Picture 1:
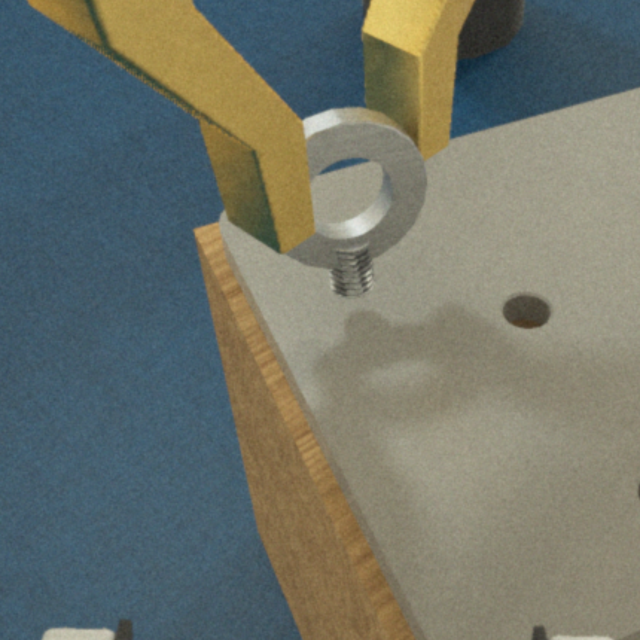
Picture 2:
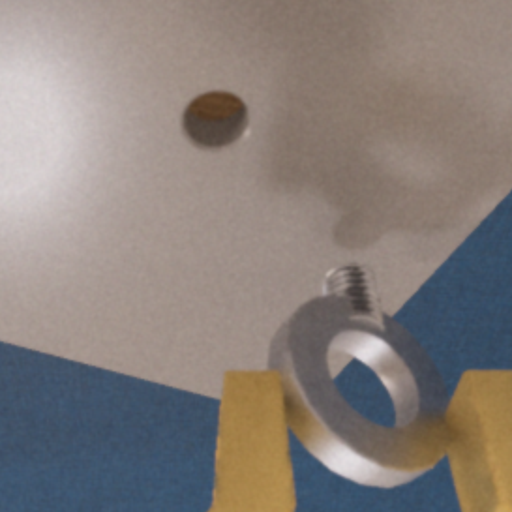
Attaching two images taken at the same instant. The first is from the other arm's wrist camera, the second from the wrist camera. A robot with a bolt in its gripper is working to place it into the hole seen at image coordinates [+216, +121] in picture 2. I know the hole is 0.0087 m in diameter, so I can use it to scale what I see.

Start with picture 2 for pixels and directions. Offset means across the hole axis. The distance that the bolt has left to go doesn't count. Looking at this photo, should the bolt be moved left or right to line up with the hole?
It should be moved left.
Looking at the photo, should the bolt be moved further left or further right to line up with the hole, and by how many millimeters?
Further left, 14.9 mm
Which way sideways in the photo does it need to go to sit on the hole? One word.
left
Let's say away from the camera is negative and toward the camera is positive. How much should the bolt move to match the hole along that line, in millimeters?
+27.0 mm
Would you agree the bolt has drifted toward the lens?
No
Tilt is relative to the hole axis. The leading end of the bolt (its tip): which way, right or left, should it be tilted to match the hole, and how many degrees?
Left, 3°
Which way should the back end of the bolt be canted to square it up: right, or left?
It should be canted right.
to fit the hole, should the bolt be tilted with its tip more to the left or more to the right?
left
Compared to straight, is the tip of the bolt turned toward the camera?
Yes
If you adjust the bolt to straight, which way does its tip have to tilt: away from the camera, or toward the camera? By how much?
Away from the camera, 3 degrees
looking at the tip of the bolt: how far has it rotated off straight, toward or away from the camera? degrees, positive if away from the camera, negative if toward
-3°
